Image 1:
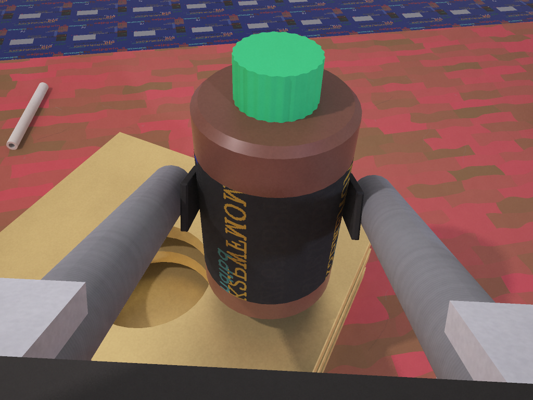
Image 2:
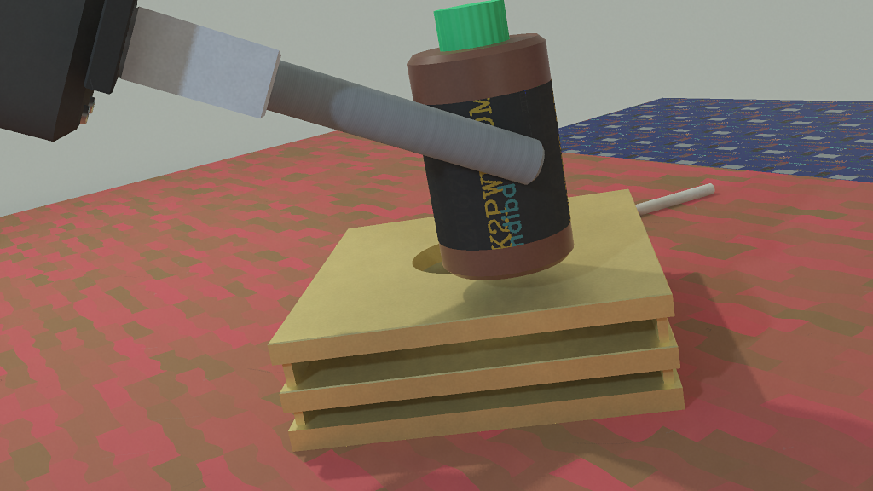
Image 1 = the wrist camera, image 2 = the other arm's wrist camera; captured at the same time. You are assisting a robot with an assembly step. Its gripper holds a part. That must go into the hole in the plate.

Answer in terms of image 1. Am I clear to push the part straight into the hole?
Not yet. Move the part 42.6 mm left and 11.1 mm farther from the camera. Then guide it straight in.
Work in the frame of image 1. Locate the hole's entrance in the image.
x=148, y=271
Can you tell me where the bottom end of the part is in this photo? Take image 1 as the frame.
x=268, y=268
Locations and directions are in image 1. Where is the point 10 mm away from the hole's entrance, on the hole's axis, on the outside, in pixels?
x=144, y=254
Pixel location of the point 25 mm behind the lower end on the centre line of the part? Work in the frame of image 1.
x=270, y=219
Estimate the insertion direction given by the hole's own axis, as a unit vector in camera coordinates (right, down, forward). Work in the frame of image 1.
[-0.03, 0.71, 0.70]
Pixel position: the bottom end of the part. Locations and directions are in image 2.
x=508, y=259
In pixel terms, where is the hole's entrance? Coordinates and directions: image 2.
x=473, y=252
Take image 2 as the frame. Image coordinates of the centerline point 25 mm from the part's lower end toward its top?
x=497, y=185
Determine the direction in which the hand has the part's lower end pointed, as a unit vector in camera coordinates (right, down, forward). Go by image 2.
[0.17, 0.95, 0.27]
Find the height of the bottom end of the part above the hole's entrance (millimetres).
8.3
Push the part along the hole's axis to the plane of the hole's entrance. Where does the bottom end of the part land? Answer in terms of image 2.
x=512, y=283
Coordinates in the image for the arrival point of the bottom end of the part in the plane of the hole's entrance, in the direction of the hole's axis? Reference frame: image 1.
x=267, y=282
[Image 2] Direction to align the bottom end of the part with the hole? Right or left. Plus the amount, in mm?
11.8 mm left
